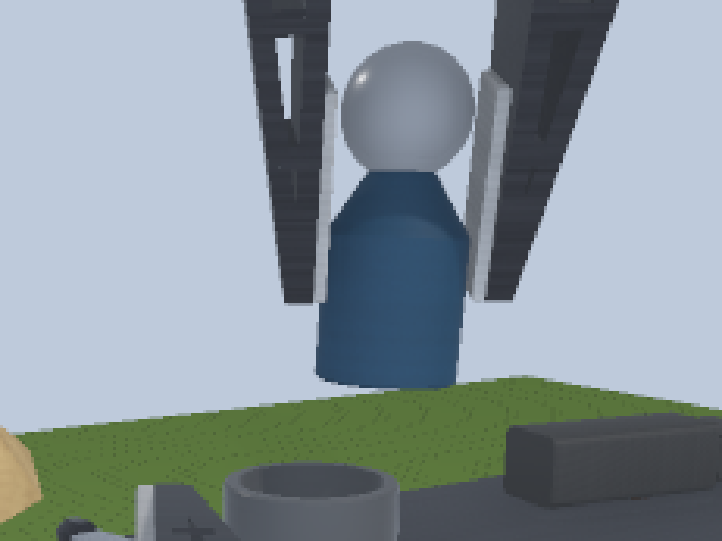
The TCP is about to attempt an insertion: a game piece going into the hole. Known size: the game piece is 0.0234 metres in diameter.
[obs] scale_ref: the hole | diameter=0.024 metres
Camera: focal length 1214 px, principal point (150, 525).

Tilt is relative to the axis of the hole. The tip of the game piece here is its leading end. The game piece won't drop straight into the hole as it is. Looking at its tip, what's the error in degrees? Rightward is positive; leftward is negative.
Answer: -3°
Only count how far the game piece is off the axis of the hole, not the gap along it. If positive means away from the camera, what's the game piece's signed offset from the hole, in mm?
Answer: +11.2 mm
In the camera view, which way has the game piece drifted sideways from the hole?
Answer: To the right
